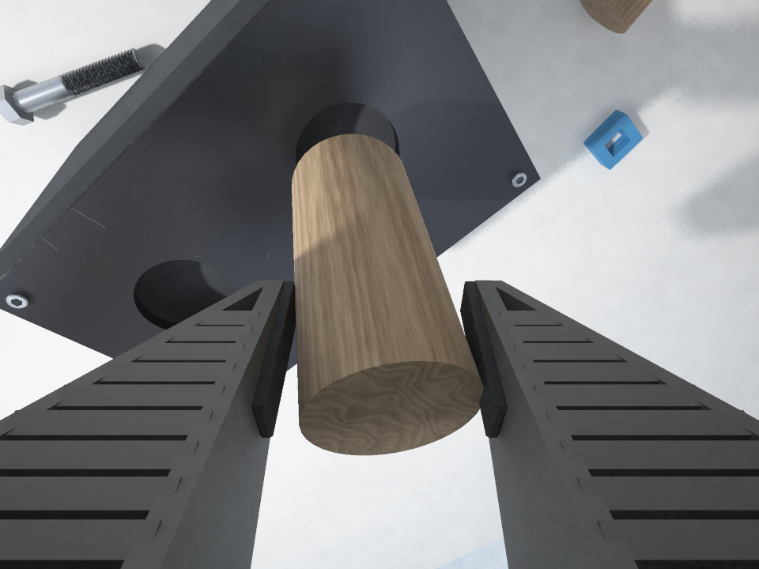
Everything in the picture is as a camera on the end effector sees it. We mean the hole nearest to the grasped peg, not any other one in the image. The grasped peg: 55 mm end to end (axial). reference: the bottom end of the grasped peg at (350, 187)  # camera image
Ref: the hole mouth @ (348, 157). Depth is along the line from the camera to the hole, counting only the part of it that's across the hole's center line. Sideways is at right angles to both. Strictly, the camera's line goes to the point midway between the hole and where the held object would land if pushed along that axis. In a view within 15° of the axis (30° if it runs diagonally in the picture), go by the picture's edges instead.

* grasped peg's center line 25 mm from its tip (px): (364, 265)
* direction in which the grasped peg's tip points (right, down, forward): [-0.15, -0.71, 0.68]
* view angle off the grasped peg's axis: 34°
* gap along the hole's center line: 16 mm
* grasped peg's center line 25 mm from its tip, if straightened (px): (377, 249)
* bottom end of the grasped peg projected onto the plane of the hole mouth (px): (337, 160)
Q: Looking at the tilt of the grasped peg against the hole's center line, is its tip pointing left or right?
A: right
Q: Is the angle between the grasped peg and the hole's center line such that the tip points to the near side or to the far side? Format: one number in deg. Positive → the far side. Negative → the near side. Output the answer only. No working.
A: -5
